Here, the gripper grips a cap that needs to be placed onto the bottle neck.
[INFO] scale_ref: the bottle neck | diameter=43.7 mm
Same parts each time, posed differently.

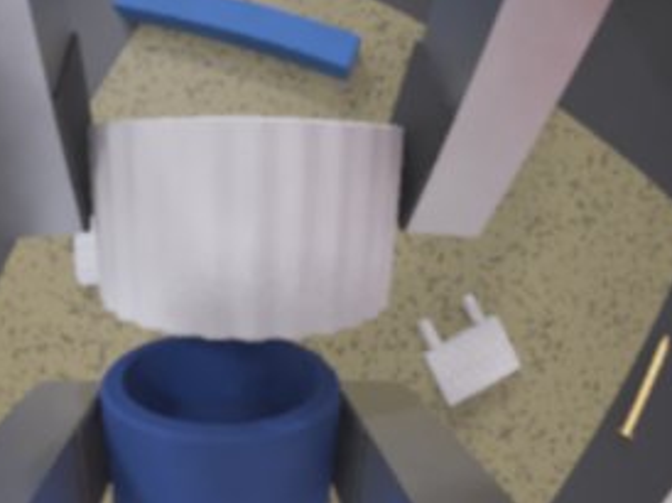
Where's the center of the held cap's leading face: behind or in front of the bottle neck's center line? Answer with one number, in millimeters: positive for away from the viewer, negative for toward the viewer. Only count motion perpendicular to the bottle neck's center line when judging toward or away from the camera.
6.0
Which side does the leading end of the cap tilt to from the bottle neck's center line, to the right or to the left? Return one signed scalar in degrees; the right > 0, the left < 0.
0
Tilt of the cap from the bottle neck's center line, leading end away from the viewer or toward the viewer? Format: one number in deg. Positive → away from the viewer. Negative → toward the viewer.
0
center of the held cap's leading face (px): [244, 284]
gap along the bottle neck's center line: 14.8 mm

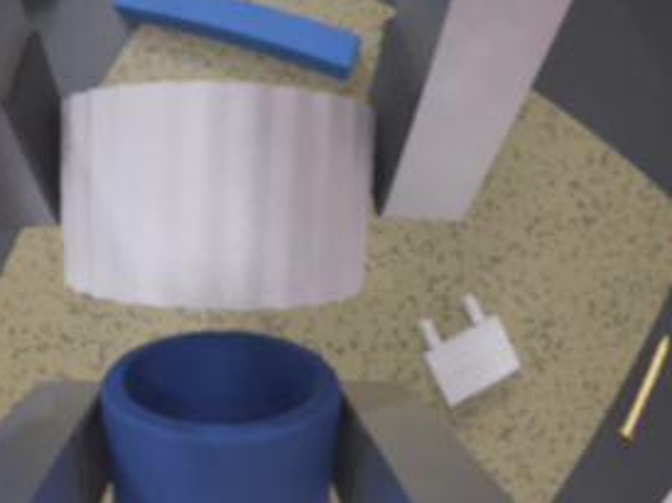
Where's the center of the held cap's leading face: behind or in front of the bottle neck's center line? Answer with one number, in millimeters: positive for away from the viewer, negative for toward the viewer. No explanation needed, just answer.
3.7
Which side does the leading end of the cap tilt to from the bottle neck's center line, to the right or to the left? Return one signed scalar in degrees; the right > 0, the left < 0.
-2
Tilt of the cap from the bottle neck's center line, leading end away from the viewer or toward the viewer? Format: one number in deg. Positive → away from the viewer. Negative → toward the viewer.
-6
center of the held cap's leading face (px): [213, 273]
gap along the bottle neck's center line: 17.6 mm

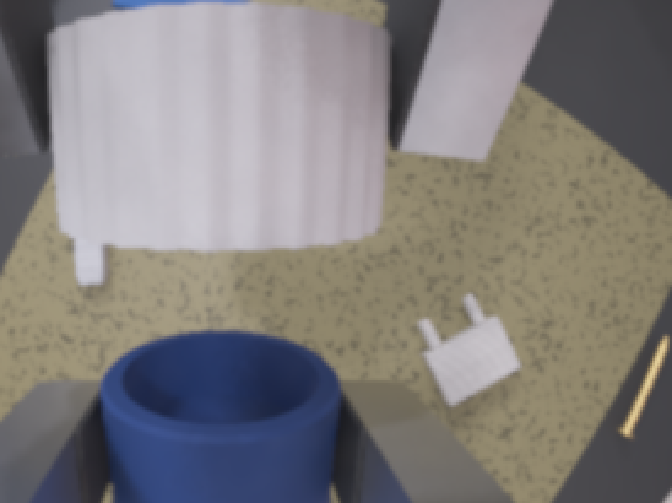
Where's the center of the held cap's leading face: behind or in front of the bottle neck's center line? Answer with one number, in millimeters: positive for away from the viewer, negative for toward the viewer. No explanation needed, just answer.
0.0
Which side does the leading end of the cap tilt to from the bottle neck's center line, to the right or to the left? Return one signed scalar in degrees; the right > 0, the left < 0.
0
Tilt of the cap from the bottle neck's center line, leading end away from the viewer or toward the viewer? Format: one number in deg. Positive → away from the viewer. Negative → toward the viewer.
0
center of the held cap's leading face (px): [219, 213]
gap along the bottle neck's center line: 29.0 mm
